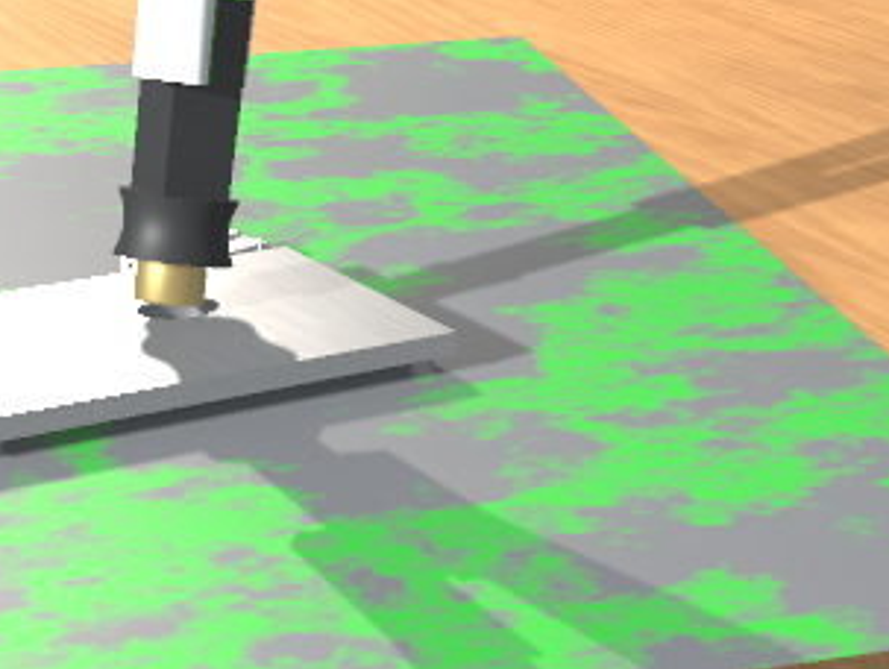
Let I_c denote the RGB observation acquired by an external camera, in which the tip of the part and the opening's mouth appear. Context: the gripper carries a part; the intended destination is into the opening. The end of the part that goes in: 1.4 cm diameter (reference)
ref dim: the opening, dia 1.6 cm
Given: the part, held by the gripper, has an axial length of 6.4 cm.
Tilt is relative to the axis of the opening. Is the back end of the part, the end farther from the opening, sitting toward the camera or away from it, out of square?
Away from it
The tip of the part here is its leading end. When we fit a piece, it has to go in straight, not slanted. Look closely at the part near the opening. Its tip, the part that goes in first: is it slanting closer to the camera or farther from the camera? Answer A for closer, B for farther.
A
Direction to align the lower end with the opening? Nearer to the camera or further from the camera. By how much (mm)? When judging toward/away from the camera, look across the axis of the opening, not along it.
Hard to tell from this view: somewhere between 3.0 mm nearer and 7.0 mm further. I'd look again from closer, or from another side.
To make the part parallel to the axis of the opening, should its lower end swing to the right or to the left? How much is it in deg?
11° right
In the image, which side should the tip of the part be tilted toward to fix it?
Right
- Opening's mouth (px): (178, 307)
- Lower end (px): (168, 302)
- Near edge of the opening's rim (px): (179, 318)
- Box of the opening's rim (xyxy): [138, 297, 217, 318]
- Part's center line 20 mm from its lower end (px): (178, 206)
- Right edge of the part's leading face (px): (201, 305)
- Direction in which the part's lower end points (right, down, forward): [-0.14, 0.99, 0.11]
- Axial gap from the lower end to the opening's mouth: 2.8 mm
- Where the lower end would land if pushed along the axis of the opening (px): (169, 315)
